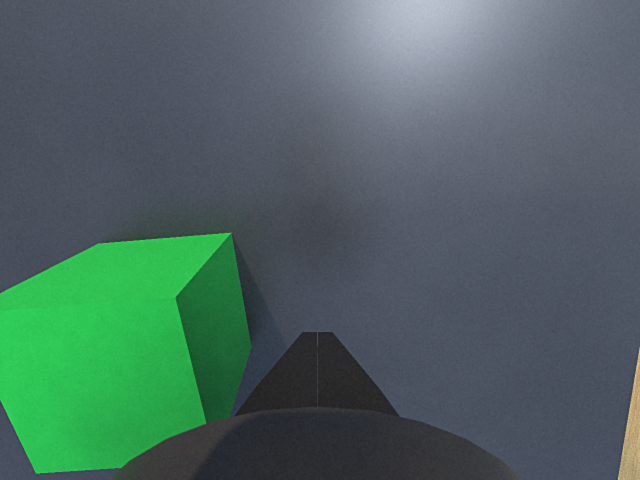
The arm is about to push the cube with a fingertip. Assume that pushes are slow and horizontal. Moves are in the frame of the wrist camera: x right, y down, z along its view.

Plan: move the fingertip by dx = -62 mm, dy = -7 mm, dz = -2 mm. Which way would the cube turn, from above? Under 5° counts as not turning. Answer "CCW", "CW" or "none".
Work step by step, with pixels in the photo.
The push goes from [317, 346] to [129, 328].
In the photo, it goes mostly left.
The center of mass is at [147, 335]. Projected to the push's height, it's at [127, 360].
The push's line passes above the center of mass.
Pushing left, above the center of mass, turns it counterclockwise.
Answer: CCW

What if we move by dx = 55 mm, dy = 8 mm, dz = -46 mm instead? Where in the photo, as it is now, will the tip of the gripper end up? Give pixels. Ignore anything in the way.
[599, 465]

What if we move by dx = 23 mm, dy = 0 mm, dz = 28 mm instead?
[372, 324]

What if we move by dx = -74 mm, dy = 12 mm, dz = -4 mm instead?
[87, 386]

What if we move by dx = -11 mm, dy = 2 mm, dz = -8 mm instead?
[282, 360]
